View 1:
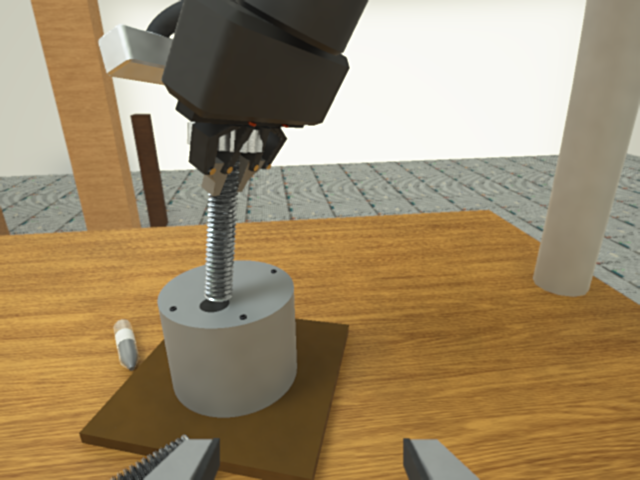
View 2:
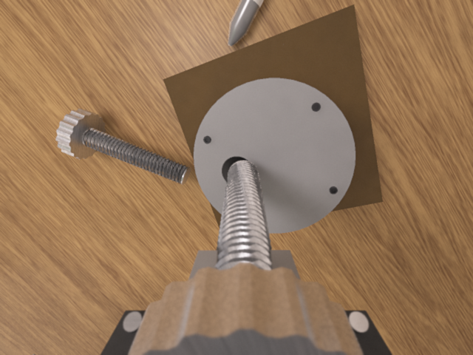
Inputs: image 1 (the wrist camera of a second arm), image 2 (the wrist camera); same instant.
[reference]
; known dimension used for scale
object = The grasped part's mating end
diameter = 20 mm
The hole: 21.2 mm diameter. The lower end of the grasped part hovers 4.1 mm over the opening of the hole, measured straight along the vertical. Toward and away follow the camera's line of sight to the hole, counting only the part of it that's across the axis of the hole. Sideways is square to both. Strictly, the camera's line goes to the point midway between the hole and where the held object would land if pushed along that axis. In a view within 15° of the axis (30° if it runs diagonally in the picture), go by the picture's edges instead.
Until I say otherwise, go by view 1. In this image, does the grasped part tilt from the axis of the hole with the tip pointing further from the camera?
No
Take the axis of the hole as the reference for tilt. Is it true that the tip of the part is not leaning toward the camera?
No
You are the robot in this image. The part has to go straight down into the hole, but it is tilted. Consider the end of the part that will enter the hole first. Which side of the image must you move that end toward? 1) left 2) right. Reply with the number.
2
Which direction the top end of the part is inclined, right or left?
It is inclined to the right.
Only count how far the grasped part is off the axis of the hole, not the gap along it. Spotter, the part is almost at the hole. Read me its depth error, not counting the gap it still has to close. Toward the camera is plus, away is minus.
-3 mm
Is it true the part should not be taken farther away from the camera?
Yes
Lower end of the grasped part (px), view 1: (218, 296)
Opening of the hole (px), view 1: (214, 304)
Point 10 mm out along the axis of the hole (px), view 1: (212, 292)
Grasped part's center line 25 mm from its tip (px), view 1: (219, 263)
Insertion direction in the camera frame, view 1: [0.02, 0.92, 0.39]
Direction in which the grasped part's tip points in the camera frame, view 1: [-0.11, 0.95, 0.29]
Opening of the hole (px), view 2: (237, 171)
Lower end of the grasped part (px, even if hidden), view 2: (243, 174)
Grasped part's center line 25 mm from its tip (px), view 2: (243, 191)
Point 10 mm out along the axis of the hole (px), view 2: (234, 177)
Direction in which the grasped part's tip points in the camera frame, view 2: [0.01, -0.40, 0.92]
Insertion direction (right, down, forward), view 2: [0.17, -0.34, 0.92]
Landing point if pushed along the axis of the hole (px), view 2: (244, 172)
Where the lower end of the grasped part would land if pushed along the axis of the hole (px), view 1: (218, 301)
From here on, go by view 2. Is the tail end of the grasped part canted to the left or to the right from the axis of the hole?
Right
